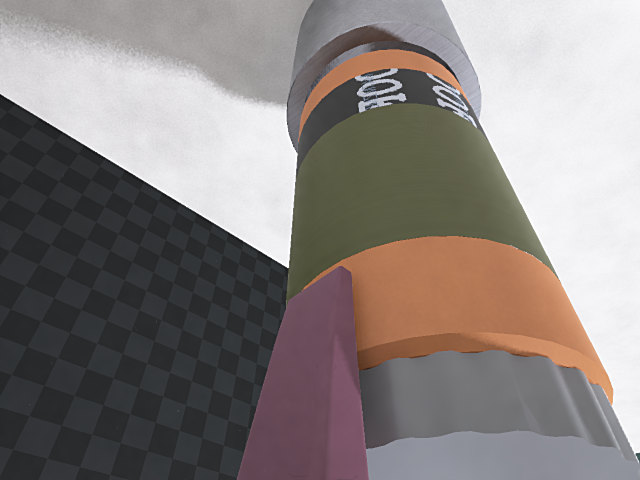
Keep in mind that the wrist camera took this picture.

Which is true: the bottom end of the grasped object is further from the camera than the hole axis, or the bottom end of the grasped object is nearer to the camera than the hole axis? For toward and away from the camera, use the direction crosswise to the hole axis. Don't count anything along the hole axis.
nearer
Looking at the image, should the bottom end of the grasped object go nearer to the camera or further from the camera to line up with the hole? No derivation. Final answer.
further
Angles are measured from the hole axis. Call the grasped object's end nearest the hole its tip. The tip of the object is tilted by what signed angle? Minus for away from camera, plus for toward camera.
-2°
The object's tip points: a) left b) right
a
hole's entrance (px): (382, 121)
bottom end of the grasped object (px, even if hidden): (382, 131)
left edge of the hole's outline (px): (304, 134)
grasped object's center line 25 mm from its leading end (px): (389, 169)
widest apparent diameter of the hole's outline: 163 px
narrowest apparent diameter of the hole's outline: 141 px
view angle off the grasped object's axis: 31 degrees
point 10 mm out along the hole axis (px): (383, 135)
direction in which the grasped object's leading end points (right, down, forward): [0.00, -0.68, 0.73]
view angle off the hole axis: 31 degrees
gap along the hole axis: 13.7 mm
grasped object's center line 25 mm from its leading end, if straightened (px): (387, 171)
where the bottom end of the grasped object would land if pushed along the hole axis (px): (380, 113)
